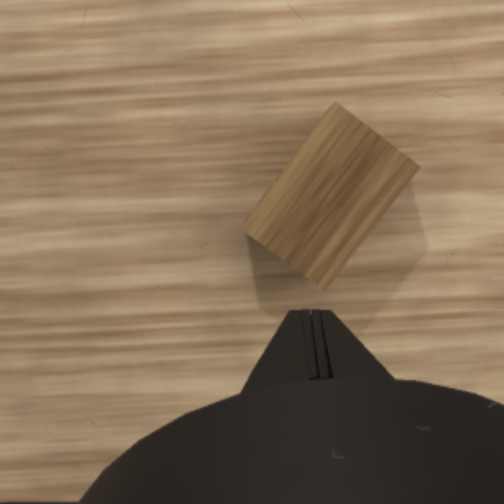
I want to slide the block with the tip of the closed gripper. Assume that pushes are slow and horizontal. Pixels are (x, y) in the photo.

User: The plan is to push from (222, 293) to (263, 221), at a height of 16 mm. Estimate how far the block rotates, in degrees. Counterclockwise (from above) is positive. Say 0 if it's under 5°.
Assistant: -9
